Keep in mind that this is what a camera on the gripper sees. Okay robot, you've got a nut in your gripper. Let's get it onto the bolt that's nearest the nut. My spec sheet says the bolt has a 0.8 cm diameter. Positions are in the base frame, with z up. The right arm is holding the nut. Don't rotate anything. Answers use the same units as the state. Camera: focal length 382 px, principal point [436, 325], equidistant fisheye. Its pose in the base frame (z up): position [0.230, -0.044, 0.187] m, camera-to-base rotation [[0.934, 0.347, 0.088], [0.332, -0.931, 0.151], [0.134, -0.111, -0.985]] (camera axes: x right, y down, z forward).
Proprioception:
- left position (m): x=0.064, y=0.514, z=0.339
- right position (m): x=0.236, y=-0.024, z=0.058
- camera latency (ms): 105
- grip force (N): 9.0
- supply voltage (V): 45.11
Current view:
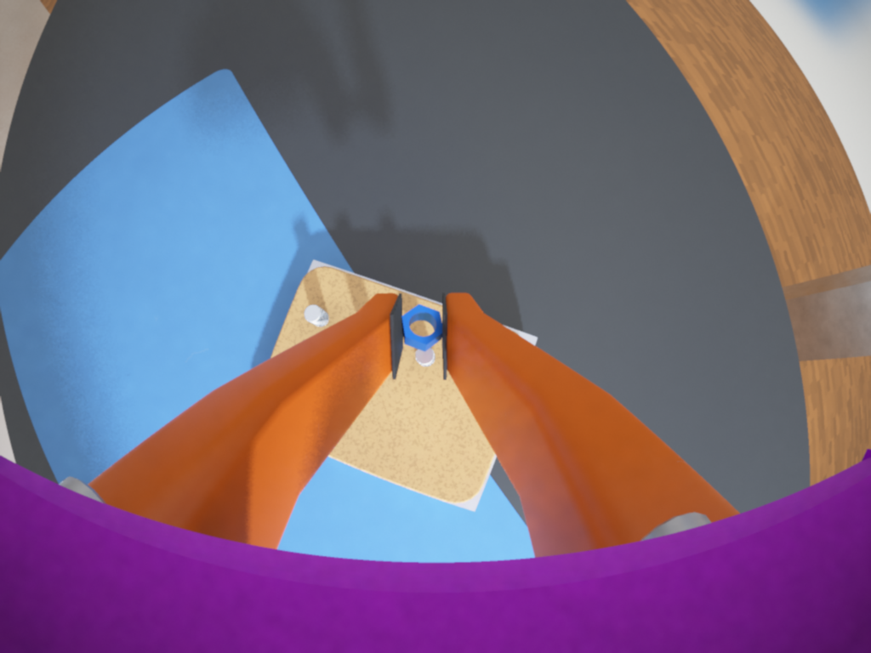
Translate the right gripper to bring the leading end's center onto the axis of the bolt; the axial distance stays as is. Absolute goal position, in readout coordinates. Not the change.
x=0.238, y=-0.029, z=0.058
